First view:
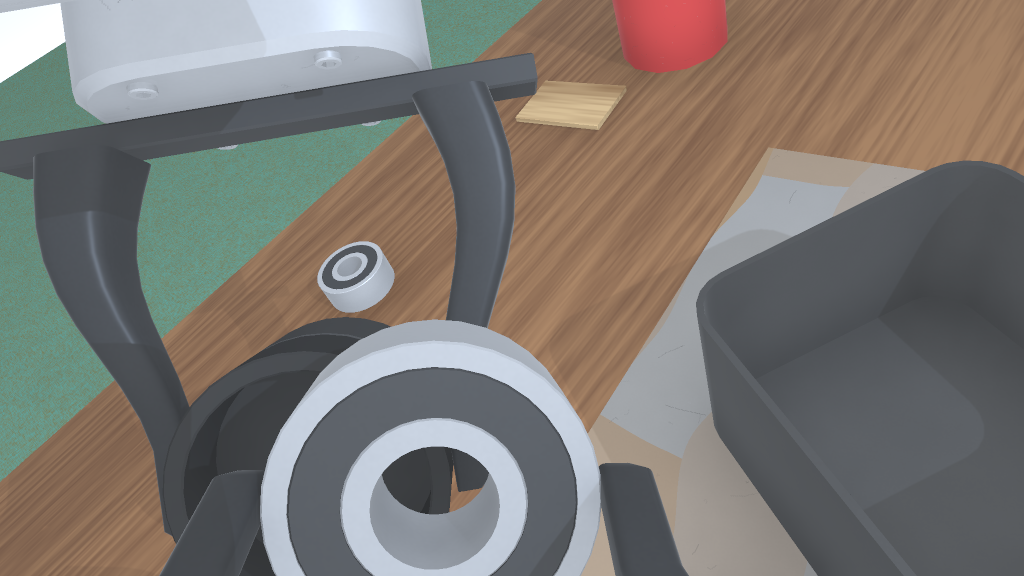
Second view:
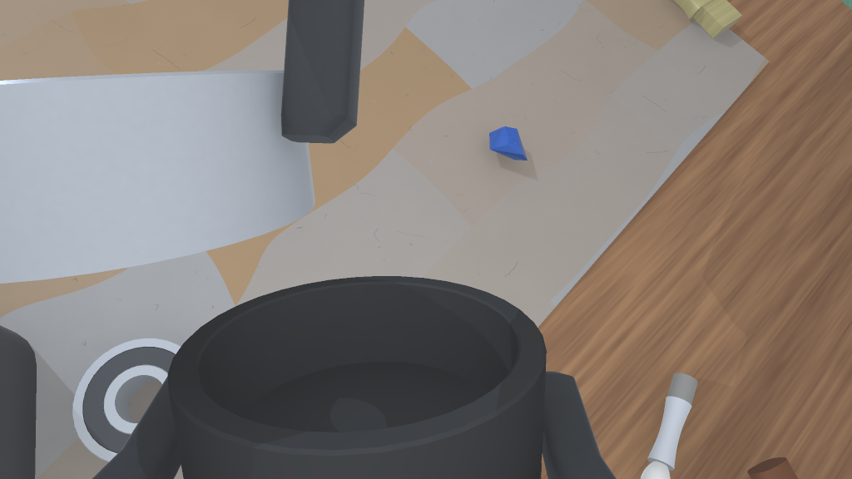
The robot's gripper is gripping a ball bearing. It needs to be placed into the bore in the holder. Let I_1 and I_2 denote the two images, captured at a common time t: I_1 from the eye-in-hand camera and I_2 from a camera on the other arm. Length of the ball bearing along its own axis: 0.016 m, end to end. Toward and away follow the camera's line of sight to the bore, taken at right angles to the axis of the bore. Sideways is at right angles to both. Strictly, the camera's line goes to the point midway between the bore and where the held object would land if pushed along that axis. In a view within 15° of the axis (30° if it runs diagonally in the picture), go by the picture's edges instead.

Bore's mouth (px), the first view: [308, 491]
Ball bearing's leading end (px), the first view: [435, 462]
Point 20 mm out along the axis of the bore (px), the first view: [276, 545]
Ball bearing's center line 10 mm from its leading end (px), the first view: [435, 489]
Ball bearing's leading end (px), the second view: [129, 222]
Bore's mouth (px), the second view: [362, 336]
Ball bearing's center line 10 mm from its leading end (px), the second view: [112, 138]
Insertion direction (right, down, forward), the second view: [0.02, 0.96, 0.28]
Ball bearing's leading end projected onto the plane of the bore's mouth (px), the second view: [155, 369]
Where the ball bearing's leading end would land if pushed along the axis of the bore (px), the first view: [441, 422]
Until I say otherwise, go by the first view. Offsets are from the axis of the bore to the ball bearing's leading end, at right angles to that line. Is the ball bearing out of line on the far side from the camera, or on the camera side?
On the camera side, 21 mm.
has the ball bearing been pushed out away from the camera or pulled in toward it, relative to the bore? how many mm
pulled in toward the camera, 21 mm
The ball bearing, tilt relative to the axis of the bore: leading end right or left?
Left
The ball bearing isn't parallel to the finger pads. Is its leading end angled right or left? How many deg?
5 degrees left
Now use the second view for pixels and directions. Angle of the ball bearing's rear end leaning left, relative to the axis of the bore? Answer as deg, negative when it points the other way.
2
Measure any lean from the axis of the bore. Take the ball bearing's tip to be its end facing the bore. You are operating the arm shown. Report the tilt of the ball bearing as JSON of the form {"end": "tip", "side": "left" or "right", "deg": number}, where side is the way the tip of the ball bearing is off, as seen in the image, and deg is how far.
{"end": "tip", "side": "right", "deg": 2}
